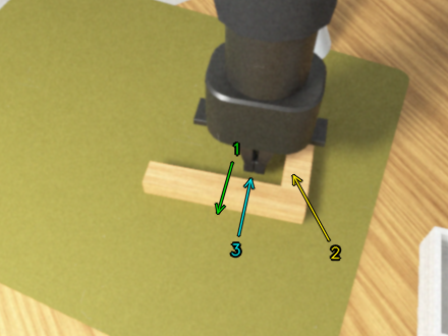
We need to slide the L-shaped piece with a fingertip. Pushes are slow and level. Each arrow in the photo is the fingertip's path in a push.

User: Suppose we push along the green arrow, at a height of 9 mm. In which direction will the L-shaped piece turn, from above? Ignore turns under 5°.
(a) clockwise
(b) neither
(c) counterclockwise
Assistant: c

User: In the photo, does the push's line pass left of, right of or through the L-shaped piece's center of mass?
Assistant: Left of it

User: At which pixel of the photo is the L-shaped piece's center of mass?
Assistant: (253, 177)

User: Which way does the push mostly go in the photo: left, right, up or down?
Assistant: down
